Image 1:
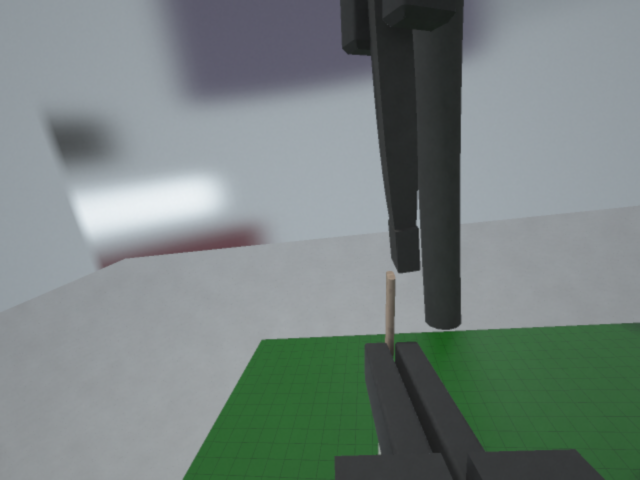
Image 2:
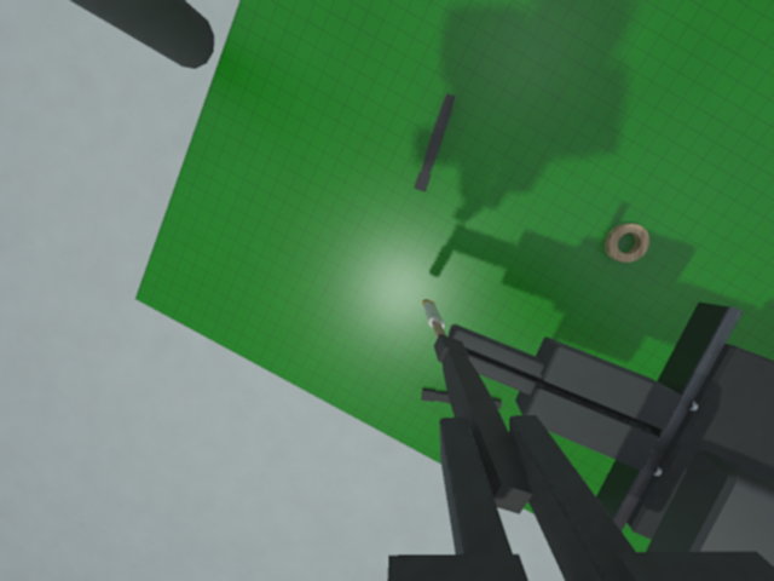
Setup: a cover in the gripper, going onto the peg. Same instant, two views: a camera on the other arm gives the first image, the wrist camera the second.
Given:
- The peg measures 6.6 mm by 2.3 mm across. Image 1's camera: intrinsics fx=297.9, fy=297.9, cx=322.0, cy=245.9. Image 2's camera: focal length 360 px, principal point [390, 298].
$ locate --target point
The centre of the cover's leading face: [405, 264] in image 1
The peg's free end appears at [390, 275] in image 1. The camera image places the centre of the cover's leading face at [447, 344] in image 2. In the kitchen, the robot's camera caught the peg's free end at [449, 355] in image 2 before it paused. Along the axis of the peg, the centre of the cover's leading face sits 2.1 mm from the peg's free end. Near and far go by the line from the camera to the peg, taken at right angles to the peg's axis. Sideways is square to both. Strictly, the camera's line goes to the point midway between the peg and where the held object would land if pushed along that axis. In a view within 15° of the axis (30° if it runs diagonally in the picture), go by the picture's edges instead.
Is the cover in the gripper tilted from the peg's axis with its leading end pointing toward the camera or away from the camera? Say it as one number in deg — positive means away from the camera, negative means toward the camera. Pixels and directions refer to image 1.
7
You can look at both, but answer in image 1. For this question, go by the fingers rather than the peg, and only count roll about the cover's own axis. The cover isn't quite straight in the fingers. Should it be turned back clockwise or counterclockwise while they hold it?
It should be turned back counterclockwise, 25 degrees.
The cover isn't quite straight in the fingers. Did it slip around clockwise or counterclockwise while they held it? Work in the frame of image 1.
It slipped around clockwise, 25 degrees.
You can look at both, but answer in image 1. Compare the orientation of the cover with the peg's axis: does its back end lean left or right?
left
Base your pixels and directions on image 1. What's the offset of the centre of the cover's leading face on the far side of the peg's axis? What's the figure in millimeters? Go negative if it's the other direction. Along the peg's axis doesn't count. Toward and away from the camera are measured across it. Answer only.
4.1
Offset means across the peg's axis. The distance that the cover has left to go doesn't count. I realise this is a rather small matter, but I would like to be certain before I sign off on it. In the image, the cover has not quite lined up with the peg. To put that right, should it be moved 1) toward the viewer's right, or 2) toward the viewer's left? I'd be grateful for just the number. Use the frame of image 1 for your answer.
2
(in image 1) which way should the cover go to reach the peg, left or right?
left
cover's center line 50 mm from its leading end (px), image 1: [393, 87]
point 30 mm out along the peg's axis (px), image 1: [392, 175]
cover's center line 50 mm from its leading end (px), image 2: [476, 415]
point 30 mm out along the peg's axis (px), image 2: [459, 382]
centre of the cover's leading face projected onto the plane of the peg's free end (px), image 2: [447, 342]
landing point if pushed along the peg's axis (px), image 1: [404, 270]
